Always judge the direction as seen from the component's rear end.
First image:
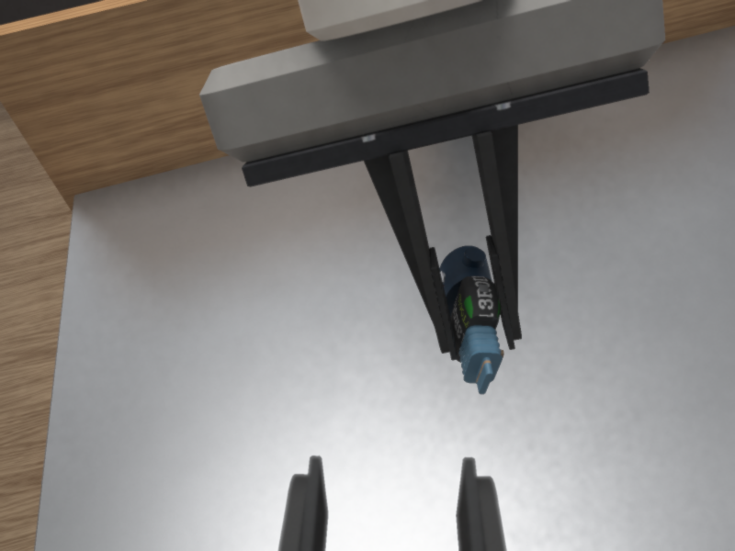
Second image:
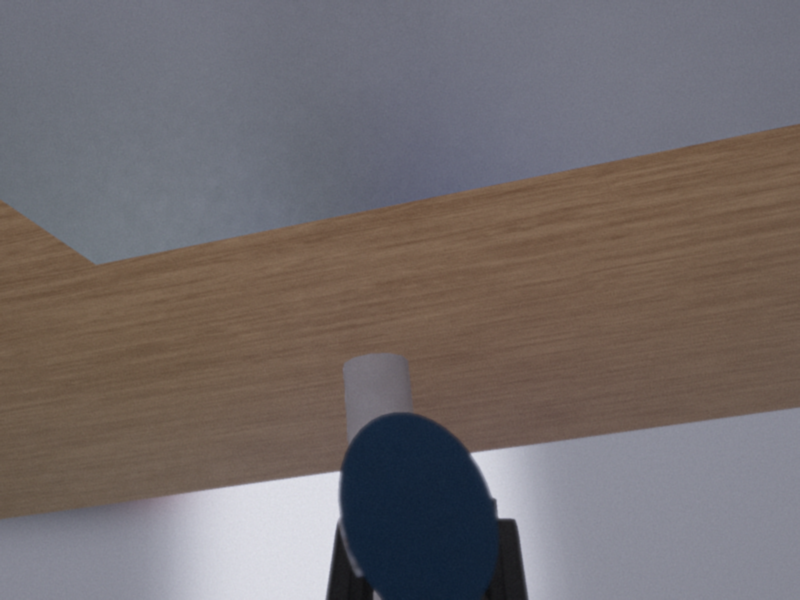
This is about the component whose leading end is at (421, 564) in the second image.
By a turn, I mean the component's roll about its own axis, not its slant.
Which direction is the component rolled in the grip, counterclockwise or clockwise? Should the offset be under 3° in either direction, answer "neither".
counterclockwise
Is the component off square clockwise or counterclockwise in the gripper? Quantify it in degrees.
counterclockwise, 21°
